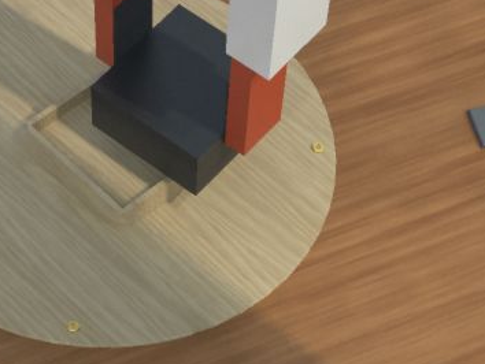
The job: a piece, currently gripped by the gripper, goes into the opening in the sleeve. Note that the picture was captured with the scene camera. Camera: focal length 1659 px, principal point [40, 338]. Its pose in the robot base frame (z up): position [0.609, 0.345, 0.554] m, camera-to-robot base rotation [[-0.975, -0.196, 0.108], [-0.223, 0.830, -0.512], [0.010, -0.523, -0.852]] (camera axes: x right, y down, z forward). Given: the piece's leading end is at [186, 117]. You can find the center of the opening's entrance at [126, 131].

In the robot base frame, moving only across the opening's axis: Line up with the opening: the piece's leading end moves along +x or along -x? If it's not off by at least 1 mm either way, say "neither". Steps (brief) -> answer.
Move right ≈ -23.8 mm, along [-0.99, -0.10, 0.00]
Move to the far side ≈ -6.9 mm, along [0.10, -0.99, 0.00]
x: -23.8 × -0.99 + -6.9 × 0.1 = 22.9 mm
Answer: +x
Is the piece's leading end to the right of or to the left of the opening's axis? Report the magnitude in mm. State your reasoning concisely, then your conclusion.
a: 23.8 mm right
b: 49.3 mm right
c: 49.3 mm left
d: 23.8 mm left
Leading end at [186, 117], opening at [126, 131]
Gap along the axis ≈ 3.9 mm
Pushed straight in, it lands at [185, 124]
Its miss has a component of 57.6 px right
Scale that way ≈ 2.42 px/mm
Offset = 57.6 / 2.42 = 23.8 mm
Answer: a
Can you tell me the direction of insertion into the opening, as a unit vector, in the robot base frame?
[0.00, 0.00, -1.00]
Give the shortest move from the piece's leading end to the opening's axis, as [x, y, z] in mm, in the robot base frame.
[23.0, 9.3, 0.0]
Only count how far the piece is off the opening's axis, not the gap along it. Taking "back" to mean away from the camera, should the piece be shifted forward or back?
forward
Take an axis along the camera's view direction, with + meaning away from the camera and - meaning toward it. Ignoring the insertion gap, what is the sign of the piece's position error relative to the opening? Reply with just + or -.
+
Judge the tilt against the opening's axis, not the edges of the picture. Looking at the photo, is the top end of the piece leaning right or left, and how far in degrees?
Left, 3°
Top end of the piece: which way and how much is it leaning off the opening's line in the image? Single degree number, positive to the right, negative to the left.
-3°
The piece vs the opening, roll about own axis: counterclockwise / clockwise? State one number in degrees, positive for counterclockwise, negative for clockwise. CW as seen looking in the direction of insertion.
7
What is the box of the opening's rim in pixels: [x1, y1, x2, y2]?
[31, 58, 222, 208]
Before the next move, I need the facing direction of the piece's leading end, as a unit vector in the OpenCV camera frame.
[0.05, 0.49, 0.87]
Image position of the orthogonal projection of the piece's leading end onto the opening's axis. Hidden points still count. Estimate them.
[127, 125]
